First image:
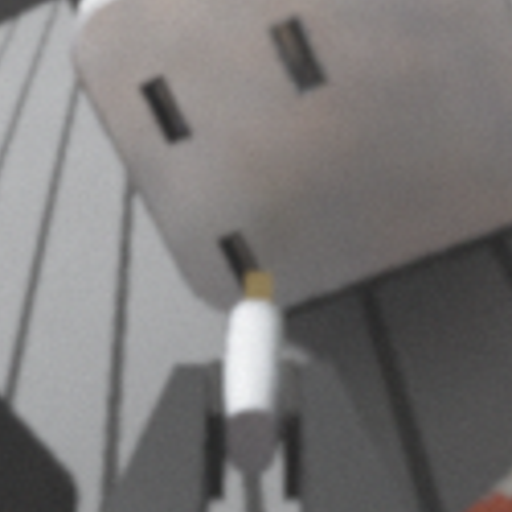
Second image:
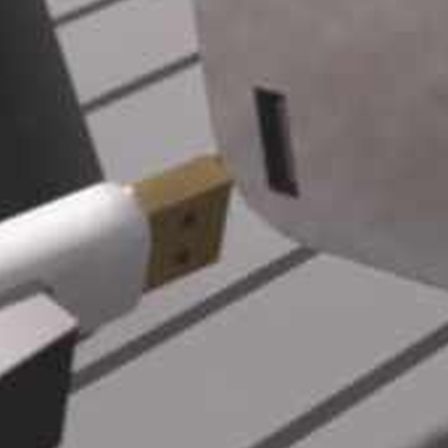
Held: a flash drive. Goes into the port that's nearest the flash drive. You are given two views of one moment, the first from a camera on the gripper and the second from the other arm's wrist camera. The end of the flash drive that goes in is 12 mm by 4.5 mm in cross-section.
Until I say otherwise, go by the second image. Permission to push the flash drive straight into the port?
No. Twist the flash drive 23° anticlockwise, as seen from its tail end. Move the flash drive 3 mm toward the top of the picture and 1 mm away from the viewer. Then push it straight in.
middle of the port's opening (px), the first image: (241, 262)
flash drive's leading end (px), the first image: (260, 302)
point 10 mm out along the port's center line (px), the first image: (241, 290)
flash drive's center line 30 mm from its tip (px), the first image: (253, 406)
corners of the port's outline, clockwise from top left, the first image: (215, 239), (240, 229), (267, 285), (242, 294)
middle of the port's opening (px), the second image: (276, 142)
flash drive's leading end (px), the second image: (214, 207)
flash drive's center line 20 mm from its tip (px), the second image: (56, 274)
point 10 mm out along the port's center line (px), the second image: (206, 174)
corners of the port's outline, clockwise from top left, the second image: (252, 85), (284, 94), (299, 199), (268, 190)
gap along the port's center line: 12 mm
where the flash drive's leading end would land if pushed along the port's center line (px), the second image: (295, 169)
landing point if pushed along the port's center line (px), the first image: (259, 268)
